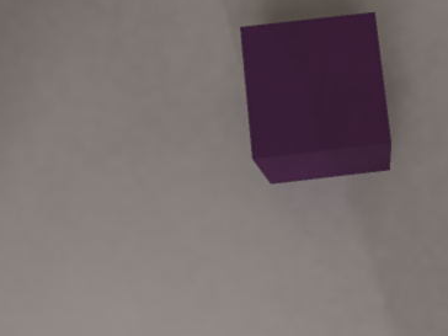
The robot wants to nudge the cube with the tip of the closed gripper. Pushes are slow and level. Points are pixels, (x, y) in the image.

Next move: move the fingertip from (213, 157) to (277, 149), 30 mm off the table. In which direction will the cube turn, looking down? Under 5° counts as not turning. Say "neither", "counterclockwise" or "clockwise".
counterclockwise
